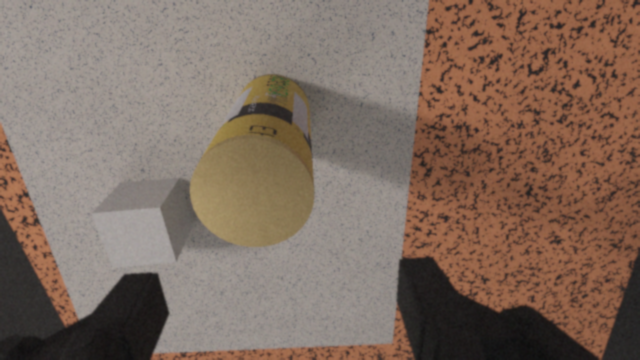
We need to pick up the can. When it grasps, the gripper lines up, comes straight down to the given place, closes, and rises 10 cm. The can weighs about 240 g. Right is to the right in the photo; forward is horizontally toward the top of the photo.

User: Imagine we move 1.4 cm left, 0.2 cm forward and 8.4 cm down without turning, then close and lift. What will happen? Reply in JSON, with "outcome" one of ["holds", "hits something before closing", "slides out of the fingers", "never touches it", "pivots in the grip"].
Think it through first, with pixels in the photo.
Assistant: Open fingertips: (190, 163) and (328, 156)
Their height above the table: 11.2 cm
Way in: clear.
The fingers overlap it by 2.2 cm from their tips.
Width at the pads: 5.2 cm
Once gripped, the pads press on it head-on.
Weight: about 240 g
Center of mass: (266, 141), 0.8 cm horizontally from the middle of where it's gripped
The pads can hold that.
Answer: {"outcome": "holds"}

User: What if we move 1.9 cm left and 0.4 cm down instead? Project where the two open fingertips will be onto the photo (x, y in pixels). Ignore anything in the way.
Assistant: (100, 284) and (327, 272)

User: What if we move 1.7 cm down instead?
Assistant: (181, 255) and (385, 244)

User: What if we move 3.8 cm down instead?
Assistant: (198, 218) and (374, 209)
